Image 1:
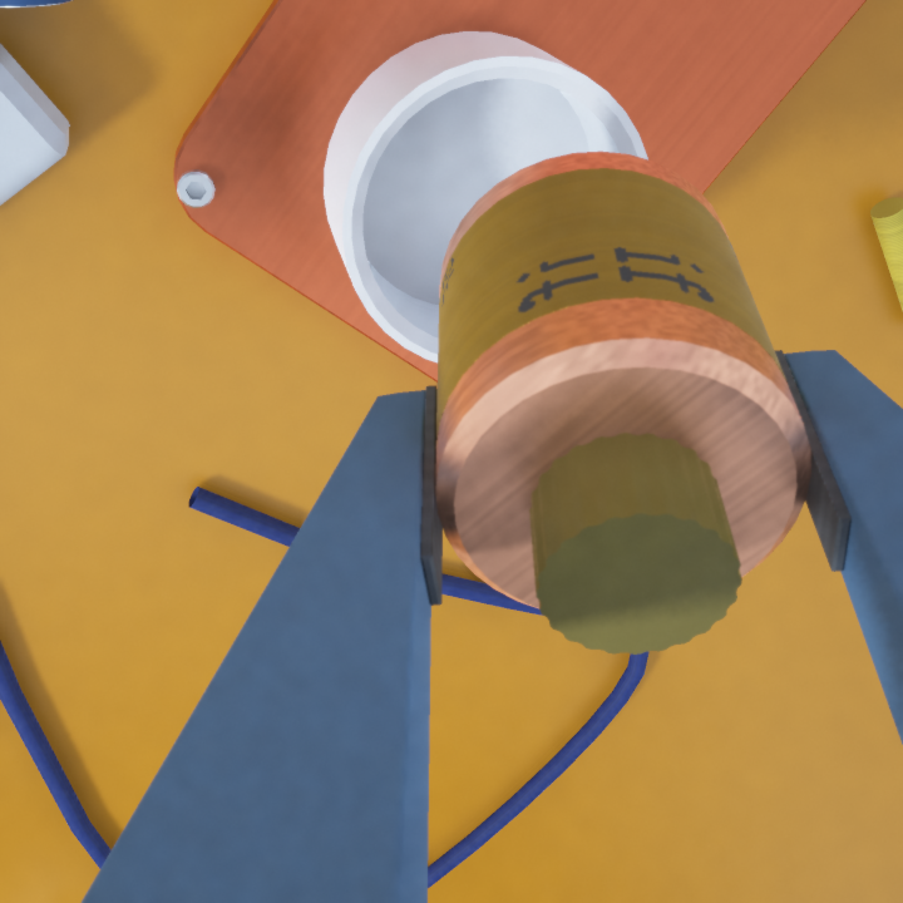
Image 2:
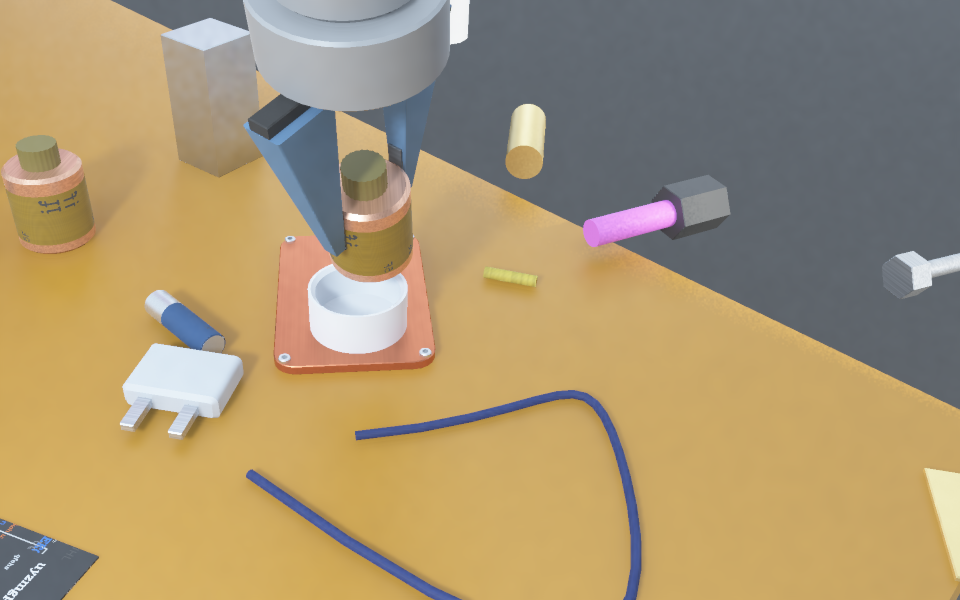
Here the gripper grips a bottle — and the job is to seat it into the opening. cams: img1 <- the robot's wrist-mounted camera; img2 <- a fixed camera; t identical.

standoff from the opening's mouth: 18.7 mm
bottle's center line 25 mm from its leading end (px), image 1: (602, 386)
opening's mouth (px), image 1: (501, 224)
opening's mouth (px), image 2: (358, 287)
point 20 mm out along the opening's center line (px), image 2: (357, 253)
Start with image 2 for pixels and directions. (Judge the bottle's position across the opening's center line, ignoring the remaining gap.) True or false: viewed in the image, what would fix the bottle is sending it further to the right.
False
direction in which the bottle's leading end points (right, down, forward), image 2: [-0.03, 0.61, 0.79]
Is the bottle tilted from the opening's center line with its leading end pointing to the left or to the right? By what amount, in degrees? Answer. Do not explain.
3° right
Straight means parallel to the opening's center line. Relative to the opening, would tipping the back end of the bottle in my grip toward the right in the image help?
Yes
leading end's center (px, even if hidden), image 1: (583, 281)
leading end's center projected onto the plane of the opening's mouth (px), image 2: (372, 284)
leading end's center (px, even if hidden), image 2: (371, 252)
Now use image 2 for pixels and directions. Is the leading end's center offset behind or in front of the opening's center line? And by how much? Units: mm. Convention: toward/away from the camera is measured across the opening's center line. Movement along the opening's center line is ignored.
2.4 mm behind
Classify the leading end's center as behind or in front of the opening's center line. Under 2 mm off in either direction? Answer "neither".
behind
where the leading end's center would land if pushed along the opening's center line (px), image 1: (544, 238)
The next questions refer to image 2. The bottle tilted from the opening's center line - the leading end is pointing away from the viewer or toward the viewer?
away
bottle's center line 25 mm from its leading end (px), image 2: (368, 218)
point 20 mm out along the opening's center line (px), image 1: (540, 269)
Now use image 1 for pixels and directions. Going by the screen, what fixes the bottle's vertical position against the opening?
Bring it higher
